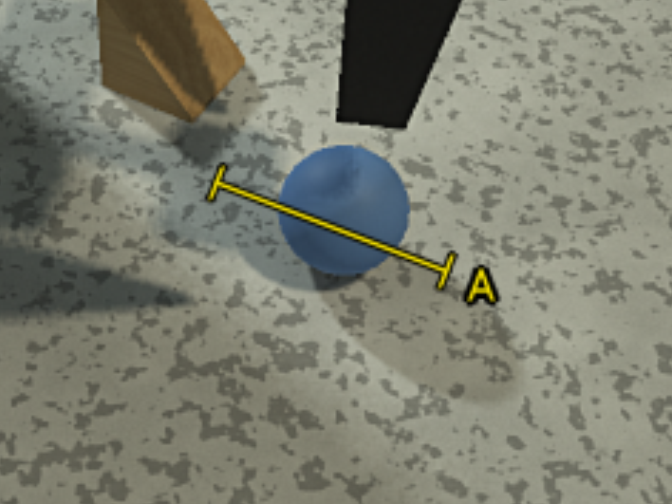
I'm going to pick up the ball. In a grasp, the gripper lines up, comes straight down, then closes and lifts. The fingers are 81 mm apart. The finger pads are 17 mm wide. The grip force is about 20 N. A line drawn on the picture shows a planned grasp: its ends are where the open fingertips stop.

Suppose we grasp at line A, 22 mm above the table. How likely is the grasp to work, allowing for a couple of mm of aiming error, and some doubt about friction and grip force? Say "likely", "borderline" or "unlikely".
likely
